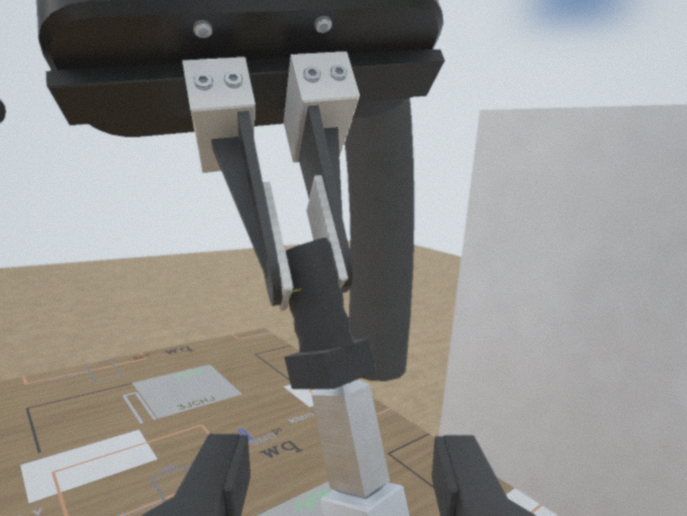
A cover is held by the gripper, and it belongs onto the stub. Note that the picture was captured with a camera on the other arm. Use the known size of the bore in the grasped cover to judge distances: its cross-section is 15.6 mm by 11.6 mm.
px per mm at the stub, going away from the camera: 0.7
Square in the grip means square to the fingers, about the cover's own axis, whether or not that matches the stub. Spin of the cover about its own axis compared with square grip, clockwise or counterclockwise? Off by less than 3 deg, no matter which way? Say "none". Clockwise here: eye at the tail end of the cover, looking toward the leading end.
counterclockwise
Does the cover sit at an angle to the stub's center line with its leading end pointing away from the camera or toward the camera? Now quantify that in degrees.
1.0 deg toward
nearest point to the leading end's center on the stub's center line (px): (336, 372)
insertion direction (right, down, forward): [0.20, 0.98, -0.06]
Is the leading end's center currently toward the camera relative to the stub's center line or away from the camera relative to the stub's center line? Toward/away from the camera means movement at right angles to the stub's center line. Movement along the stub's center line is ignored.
toward
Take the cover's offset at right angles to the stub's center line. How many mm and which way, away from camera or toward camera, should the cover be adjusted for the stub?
11.2 mm away from the camera.
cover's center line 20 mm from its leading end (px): (316, 308)
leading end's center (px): (333, 380)
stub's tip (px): (338, 383)
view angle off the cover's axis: 80.5 deg
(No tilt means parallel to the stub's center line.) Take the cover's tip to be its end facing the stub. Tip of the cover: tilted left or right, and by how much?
Right by 1.6°
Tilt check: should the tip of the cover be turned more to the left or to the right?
left
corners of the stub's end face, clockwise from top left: (319, 386), (335, 380), (359, 380), (343, 386)
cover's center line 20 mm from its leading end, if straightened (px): (318, 307)
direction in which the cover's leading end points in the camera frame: [0.23, 0.97, -0.08]
